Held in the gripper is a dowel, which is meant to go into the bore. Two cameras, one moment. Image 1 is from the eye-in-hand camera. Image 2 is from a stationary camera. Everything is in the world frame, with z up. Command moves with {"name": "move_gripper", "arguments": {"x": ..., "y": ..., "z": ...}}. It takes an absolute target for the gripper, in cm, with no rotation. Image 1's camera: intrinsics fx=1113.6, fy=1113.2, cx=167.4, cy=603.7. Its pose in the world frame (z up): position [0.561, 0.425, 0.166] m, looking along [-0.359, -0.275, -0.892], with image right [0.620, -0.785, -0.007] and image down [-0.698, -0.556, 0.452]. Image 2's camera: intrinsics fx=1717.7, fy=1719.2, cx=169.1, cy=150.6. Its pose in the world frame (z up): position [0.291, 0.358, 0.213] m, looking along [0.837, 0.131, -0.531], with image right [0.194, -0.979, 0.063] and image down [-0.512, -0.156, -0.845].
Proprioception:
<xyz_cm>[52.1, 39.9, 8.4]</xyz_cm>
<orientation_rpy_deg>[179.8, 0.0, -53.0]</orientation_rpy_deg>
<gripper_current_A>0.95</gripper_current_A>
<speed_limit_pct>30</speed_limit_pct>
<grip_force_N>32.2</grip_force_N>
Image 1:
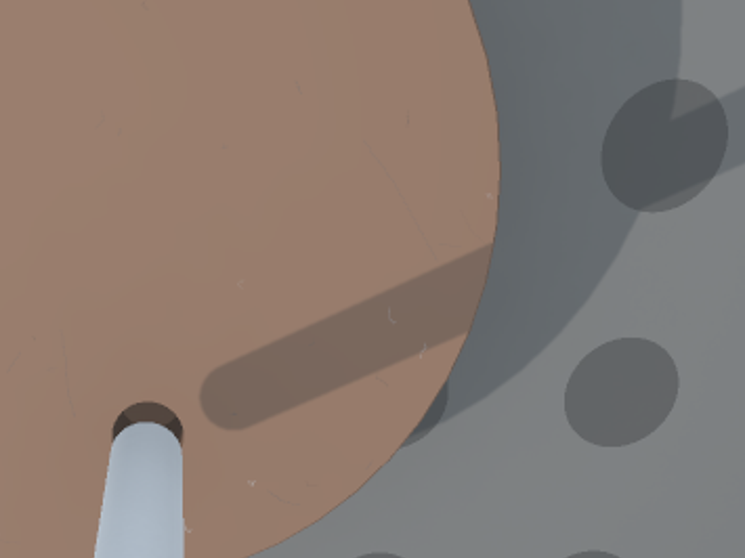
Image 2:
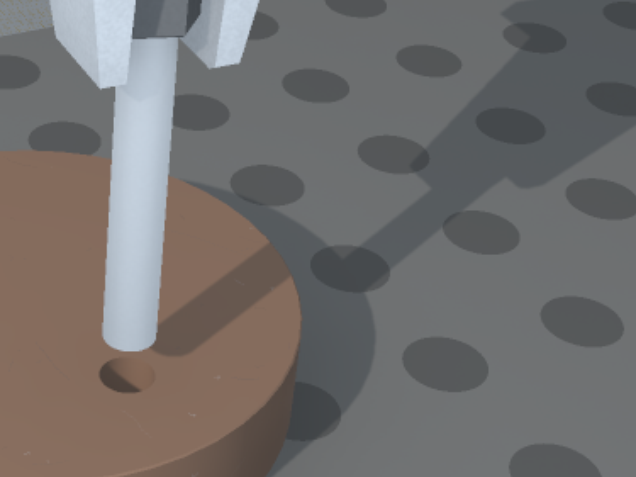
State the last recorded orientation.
[179.8, 0.0, -53.0]
